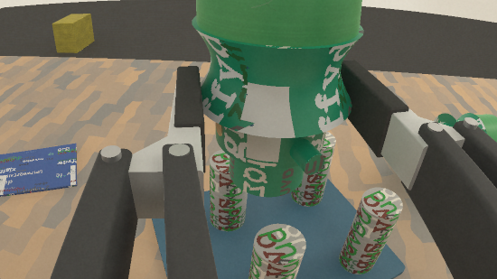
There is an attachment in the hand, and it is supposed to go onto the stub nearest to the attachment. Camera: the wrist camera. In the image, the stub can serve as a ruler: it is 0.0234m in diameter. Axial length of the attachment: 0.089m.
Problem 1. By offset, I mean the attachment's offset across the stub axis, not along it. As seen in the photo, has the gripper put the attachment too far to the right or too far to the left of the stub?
It has put it too far to the left.
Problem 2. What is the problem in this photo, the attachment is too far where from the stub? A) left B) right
A
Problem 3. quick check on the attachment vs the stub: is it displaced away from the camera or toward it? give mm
away from the camera, 13.4 mm
